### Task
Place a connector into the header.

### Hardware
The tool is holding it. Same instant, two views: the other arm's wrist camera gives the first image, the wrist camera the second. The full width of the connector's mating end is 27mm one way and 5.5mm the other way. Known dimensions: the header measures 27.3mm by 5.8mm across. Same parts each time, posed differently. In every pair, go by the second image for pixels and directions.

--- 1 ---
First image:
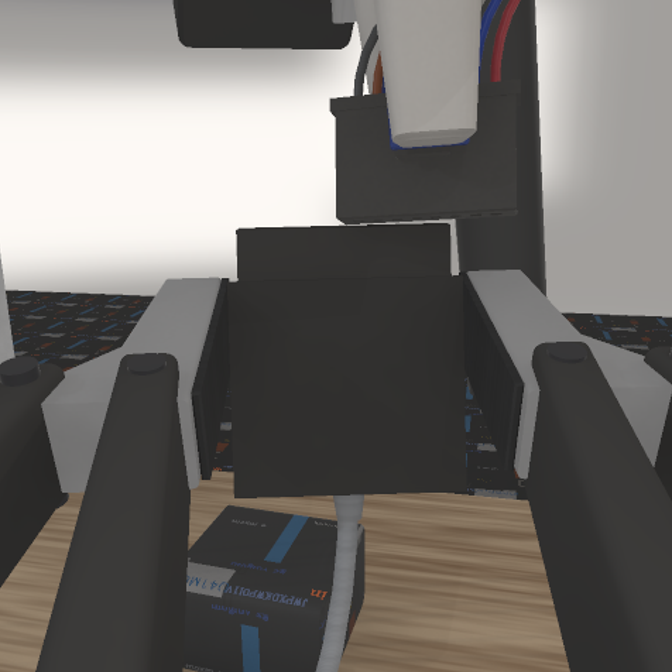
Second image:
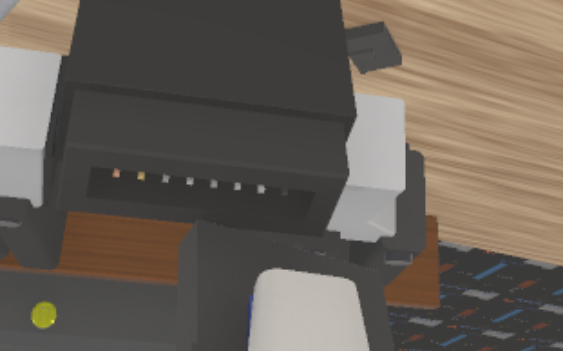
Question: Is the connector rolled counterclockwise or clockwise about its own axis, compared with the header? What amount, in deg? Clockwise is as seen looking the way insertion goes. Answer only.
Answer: 16° clockwise
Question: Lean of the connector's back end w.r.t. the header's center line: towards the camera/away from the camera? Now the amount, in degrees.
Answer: 2° towards
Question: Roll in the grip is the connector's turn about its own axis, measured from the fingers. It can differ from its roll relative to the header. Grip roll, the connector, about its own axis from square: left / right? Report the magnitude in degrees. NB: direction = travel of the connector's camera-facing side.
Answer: 16° right
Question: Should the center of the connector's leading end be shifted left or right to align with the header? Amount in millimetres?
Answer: 10.0 mm left
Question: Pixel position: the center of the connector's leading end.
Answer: (281, 256)

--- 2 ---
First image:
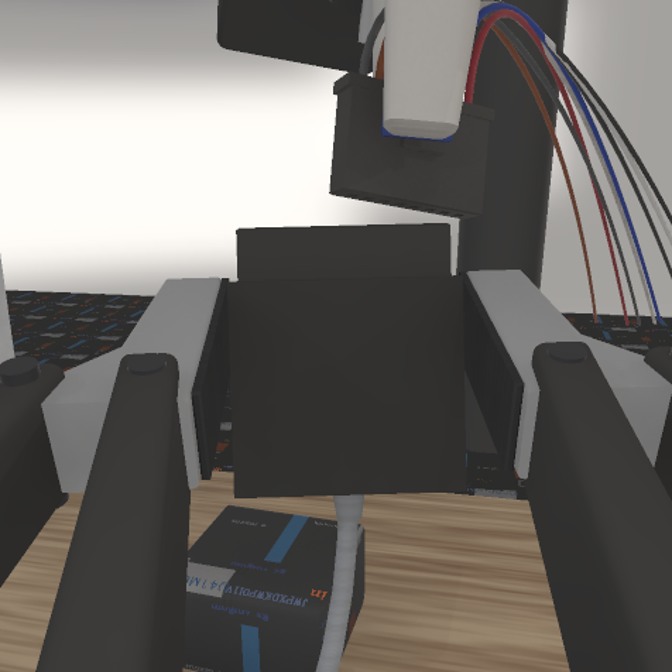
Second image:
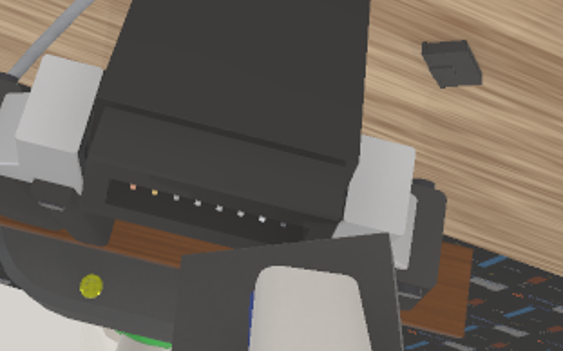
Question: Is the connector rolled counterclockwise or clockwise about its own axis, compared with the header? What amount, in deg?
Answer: 24° counterclockwise
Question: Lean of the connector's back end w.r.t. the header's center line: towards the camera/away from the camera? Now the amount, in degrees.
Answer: 3° towards
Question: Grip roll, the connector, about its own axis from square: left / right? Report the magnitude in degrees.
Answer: 24° left
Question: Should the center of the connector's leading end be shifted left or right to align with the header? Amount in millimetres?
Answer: 11.5 mm left
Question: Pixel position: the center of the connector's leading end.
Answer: (287, 254)
